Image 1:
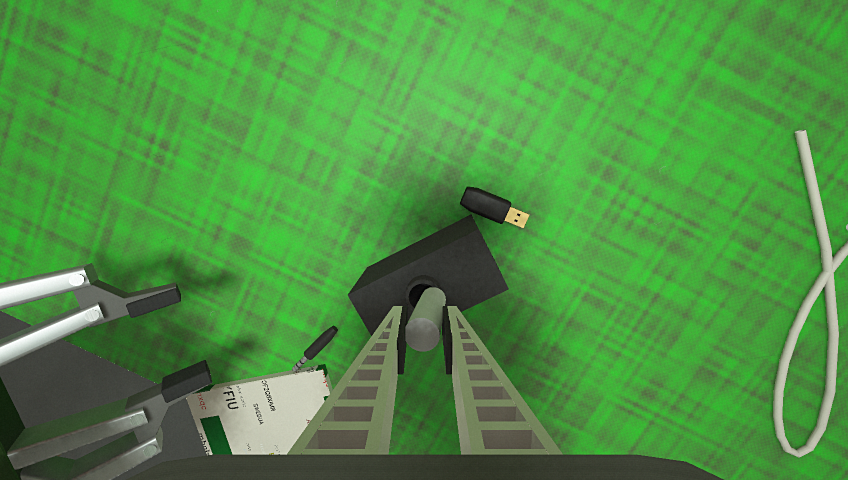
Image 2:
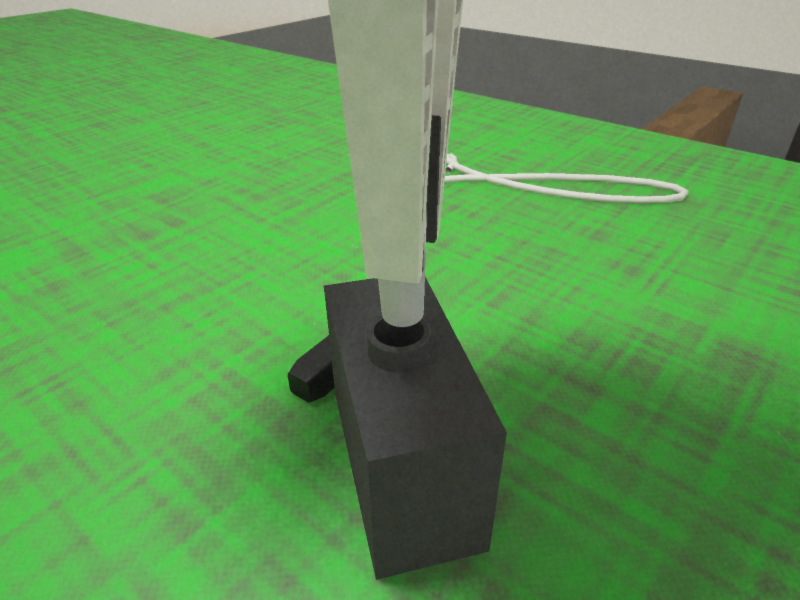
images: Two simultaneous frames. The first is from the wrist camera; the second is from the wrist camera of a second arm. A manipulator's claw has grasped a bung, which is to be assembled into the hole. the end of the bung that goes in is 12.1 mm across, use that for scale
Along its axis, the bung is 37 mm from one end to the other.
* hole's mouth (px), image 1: (423,297)
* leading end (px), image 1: (433,299)
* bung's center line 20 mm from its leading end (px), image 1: (427,316)
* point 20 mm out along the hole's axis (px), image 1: (420,314)
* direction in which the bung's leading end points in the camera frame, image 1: [0.14, -0.18, 0.97]
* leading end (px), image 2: (402,312)
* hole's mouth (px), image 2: (398,330)
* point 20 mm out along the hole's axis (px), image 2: (397,264)
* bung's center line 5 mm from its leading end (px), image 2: (402,298)
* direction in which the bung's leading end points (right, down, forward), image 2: [0.03, 0.76, 0.65]
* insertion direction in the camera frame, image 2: [0.01, 0.81, 0.58]
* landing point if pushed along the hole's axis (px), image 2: (402,319)
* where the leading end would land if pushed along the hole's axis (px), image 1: (433,297)
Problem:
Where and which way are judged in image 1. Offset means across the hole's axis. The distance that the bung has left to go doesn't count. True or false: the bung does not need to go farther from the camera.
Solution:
False
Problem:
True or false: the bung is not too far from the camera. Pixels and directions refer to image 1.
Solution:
True
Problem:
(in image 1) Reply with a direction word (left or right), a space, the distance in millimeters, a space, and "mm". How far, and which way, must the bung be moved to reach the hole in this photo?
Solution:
left 4.8 mm
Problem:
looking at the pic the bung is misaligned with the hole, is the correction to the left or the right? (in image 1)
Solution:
to the left
